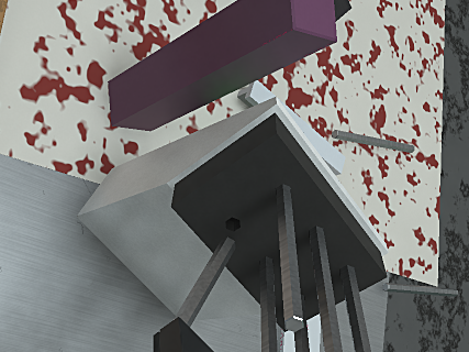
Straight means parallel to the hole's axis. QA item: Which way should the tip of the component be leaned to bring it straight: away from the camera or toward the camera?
The tip should be leaned 6° away from the camera.

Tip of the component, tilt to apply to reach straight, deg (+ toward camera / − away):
-6°

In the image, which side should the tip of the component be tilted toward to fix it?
Left

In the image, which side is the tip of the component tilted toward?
Right

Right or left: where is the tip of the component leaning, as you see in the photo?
right

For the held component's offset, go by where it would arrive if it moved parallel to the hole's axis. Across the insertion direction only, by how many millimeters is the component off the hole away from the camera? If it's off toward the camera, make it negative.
-1 mm

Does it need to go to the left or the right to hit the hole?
right

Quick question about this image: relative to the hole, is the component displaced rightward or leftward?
It's displaced leftward.
